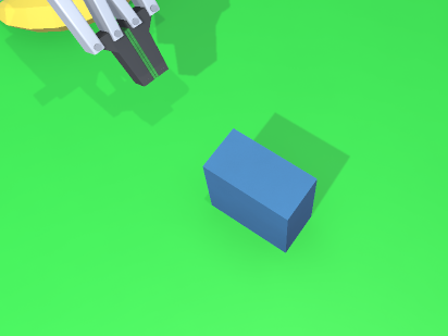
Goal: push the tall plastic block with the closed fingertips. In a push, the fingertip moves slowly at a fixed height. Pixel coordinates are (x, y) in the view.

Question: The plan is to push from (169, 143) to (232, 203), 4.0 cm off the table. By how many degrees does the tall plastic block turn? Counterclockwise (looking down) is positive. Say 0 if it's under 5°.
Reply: 20
